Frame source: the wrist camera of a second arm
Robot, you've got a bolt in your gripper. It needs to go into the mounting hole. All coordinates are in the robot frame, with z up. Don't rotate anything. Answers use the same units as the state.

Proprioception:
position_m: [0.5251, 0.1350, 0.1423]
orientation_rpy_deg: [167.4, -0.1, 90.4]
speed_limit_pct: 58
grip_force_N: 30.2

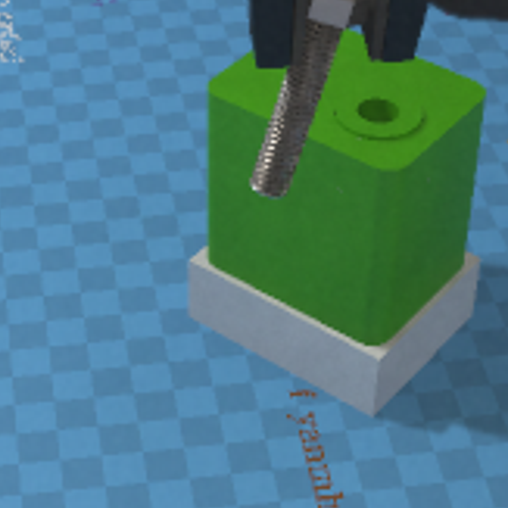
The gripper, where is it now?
[0.5251, 0.1350, 0.1423]
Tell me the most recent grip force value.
30.2 N
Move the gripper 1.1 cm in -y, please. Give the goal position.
[0.5251, 0.1240, 0.1423]
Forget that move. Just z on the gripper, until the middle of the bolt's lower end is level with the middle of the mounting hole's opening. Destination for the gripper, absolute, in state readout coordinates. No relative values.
[0.5251, 0.1350, 0.1401]
